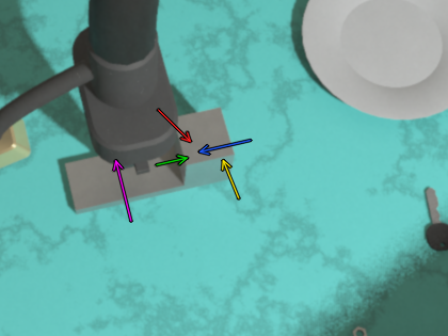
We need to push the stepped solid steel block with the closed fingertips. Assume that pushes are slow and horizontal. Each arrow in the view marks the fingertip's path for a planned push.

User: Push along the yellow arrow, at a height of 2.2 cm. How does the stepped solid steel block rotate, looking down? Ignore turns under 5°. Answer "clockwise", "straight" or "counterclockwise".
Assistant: counterclockwise
